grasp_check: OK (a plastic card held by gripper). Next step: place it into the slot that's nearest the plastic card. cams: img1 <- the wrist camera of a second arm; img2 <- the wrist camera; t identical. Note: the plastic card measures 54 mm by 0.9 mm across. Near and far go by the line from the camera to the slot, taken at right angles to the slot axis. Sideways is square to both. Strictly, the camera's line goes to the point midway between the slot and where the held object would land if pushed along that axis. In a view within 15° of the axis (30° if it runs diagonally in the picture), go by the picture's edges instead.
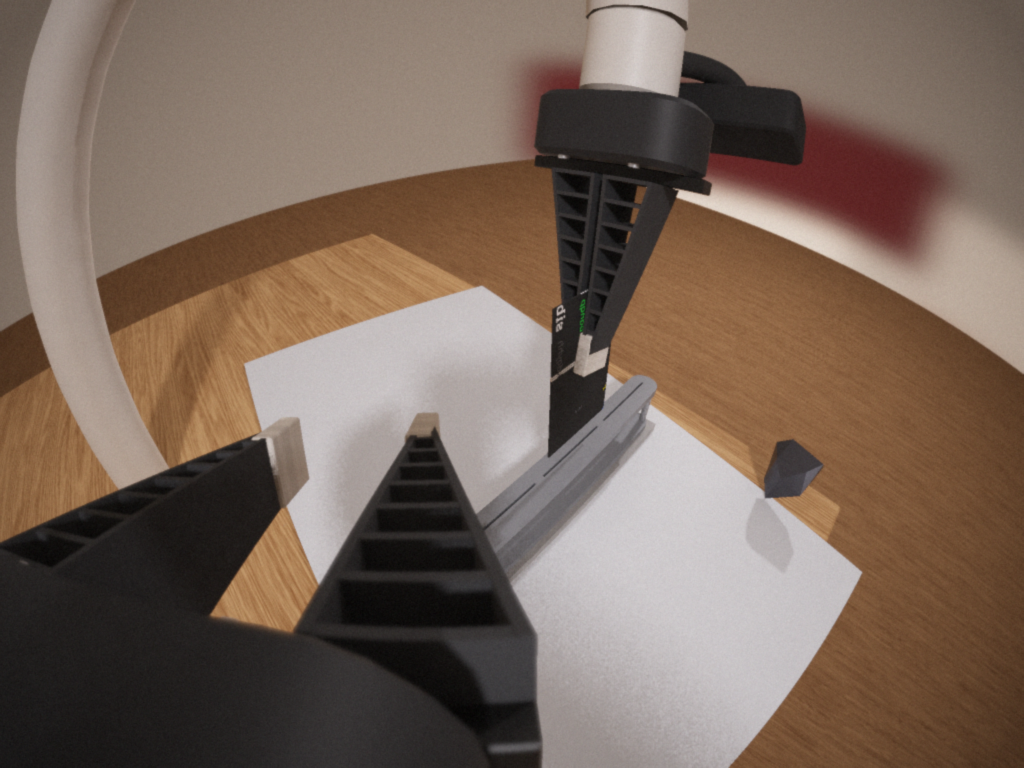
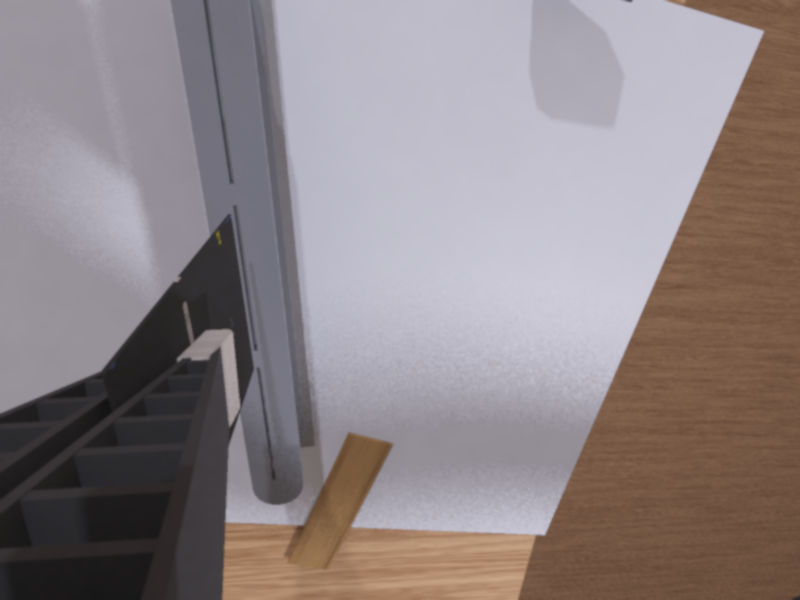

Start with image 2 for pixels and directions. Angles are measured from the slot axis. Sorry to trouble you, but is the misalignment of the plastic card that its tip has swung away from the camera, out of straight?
No

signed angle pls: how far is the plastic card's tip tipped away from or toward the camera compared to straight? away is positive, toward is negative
-2°

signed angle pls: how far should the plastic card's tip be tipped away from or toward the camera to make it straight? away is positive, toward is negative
+2°

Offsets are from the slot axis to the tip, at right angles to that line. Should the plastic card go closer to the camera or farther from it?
Farther

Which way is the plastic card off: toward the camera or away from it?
Toward the camera, 1 mm.

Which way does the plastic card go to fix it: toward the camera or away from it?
Away from the camera, 1 mm.

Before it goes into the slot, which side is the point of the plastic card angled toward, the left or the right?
It's angled toward the right.

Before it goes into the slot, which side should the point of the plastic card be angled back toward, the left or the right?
It should be angled back toward the left.

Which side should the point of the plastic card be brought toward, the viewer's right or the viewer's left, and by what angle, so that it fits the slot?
The viewer's left, 4°
